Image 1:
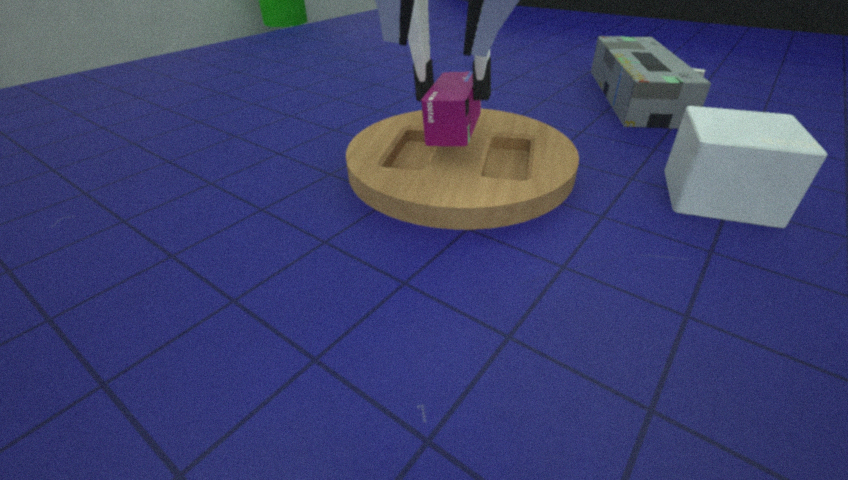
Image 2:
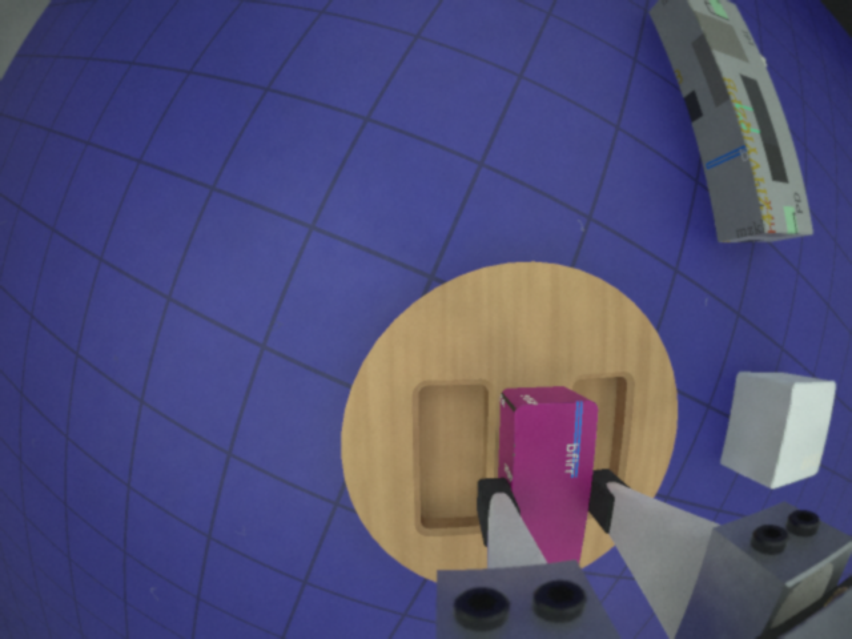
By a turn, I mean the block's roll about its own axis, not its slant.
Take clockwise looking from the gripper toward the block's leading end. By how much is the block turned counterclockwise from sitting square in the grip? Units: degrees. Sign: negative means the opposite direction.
0.0
